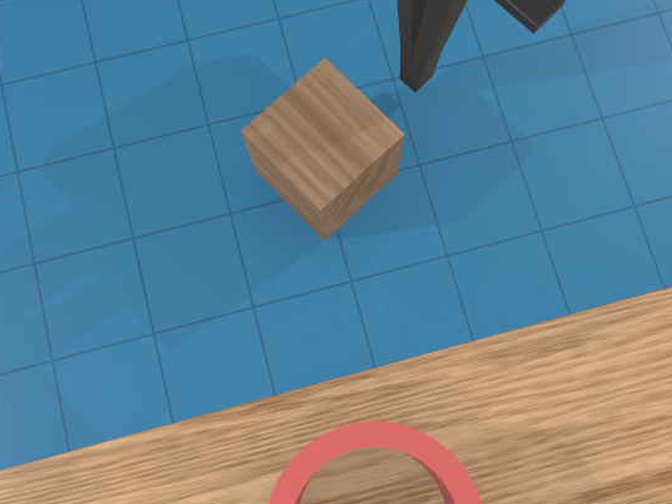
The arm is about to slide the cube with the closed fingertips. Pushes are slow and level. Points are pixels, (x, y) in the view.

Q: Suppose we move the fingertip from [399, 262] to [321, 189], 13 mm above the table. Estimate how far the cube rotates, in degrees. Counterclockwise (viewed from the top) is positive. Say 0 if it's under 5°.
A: -12
